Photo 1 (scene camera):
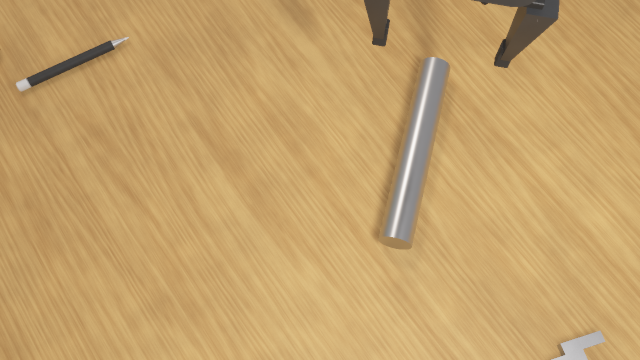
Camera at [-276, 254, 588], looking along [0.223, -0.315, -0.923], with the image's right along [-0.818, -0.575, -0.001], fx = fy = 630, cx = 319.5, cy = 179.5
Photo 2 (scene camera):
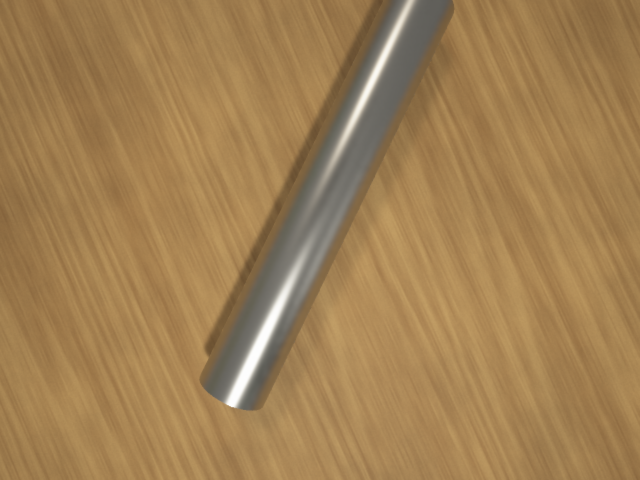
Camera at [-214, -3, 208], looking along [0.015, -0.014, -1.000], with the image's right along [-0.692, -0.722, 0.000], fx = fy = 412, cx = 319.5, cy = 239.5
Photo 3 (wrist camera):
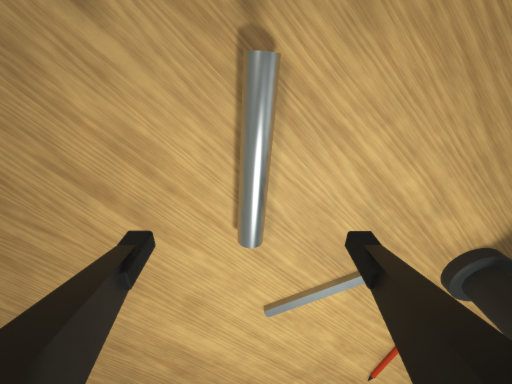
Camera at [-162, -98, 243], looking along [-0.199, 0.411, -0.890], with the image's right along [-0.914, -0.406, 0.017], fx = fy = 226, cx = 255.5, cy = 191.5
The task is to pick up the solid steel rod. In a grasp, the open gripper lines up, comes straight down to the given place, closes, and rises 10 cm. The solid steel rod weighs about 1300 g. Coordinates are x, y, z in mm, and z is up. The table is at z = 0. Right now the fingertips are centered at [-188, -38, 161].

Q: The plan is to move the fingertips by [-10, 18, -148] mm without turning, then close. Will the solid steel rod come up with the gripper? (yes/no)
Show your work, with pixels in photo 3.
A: Open fingertips: [212, 165] and [293, 165]
Their height above the table: 13 mm
Way in: clear.
The fingers overlap it by 20 mm from their tips.
Width at the pads: 32 mm
Once gripped, the pads press on it head-on.
Weight: about 1300 g
Center of mass: [255, 164], 3 mm horizontally from the middle of where it's gripped
The pads can hold that.
Answer: yes

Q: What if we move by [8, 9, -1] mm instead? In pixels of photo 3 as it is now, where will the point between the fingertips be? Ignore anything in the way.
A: [226, 246]

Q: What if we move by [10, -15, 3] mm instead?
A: [241, 208]

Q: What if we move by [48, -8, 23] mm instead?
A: [119, 219]

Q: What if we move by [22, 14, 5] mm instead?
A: [192, 253]

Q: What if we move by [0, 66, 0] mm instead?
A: [205, 322]

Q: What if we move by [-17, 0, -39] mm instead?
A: [275, 206]

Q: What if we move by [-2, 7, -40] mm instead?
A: [250, 206]
